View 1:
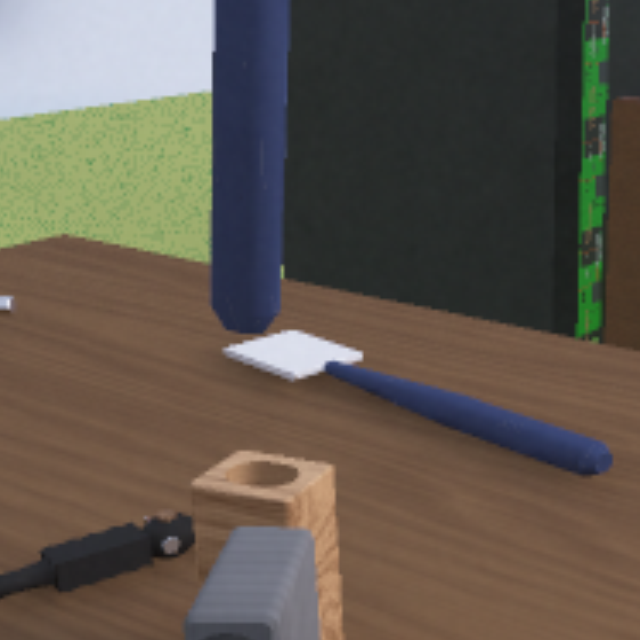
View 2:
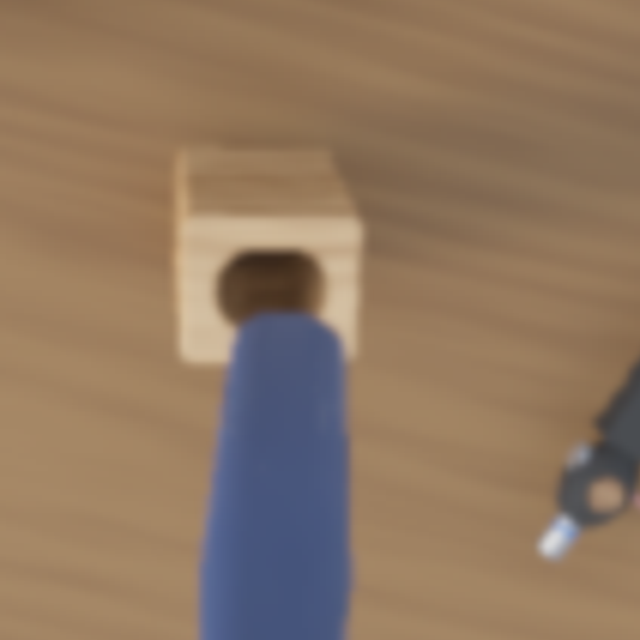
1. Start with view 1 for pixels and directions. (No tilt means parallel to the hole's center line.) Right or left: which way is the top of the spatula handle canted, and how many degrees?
Right, 5.8 degrees

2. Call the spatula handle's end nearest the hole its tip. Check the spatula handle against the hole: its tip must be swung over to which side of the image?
Right

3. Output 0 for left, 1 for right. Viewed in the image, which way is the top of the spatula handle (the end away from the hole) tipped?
1

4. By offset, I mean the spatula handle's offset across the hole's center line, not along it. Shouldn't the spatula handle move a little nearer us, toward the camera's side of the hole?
No

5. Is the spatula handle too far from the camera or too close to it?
Too close to the camera, by 1.4 mm.

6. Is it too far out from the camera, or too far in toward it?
Too far in toward the camera, 1.4 mm.
